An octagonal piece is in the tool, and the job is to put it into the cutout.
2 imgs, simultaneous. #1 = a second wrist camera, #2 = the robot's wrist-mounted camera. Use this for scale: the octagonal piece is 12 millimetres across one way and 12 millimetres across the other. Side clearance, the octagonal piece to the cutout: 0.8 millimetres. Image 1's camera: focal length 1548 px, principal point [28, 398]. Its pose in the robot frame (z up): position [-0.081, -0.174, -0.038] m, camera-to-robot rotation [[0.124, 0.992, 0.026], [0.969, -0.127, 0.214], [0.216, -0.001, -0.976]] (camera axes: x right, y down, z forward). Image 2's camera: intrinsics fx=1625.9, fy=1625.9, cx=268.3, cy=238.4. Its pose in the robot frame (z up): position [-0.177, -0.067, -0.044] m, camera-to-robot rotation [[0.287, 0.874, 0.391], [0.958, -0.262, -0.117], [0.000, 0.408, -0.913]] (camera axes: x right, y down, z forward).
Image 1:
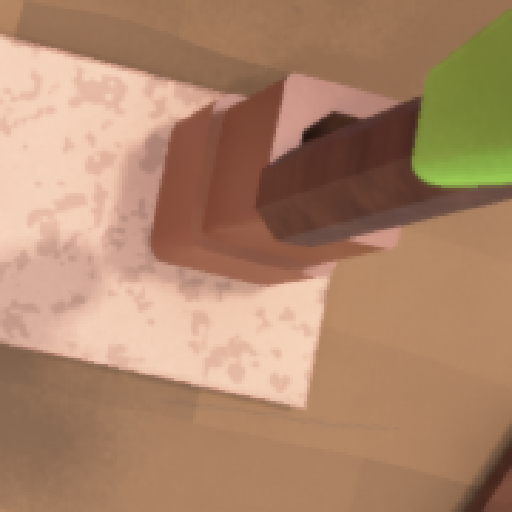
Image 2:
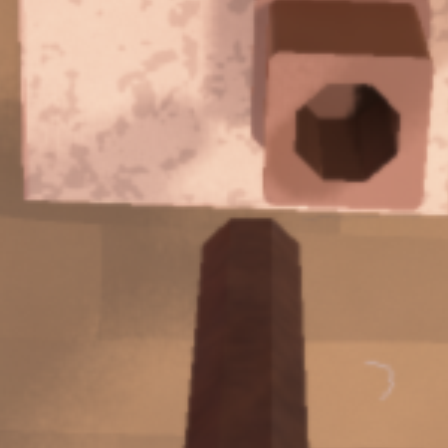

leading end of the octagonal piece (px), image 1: [300, 198]
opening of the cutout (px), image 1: [342, 161]
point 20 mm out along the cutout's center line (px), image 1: [405, 138]
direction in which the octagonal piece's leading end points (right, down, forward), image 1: [-0.22, 0.00, 0.98]
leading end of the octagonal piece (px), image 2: [251, 262]
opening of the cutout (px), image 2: [347, 133]
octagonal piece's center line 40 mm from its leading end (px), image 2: [247, 428]
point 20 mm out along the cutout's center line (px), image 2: [354, 191]
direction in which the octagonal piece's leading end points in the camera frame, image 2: [0.00, -0.41, 0.91]
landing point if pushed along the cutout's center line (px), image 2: [252, 204]
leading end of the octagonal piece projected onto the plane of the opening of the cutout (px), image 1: [250, 215]
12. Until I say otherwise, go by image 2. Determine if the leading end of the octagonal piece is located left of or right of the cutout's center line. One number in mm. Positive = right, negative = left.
-13
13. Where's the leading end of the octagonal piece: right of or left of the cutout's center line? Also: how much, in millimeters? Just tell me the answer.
left, 13 mm
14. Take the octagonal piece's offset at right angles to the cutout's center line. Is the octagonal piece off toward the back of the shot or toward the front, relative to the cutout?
Toward the back
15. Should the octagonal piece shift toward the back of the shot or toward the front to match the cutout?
Toward the front
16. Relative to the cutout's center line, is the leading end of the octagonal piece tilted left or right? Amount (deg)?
0 degrees
